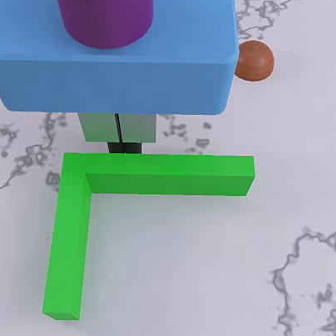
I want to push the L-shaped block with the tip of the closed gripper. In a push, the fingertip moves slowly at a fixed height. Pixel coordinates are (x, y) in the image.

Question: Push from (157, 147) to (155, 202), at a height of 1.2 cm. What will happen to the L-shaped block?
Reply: It slides, and turns clockwise by about 15° (seen from above).
